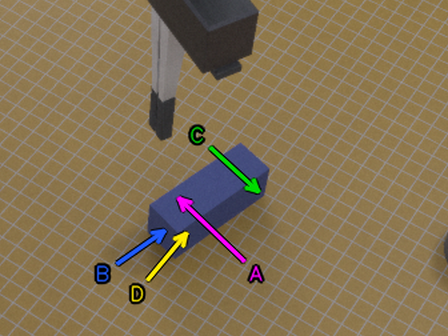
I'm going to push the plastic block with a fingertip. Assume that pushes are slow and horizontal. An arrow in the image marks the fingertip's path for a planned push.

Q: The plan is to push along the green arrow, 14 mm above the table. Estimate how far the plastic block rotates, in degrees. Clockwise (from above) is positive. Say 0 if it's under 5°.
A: 38
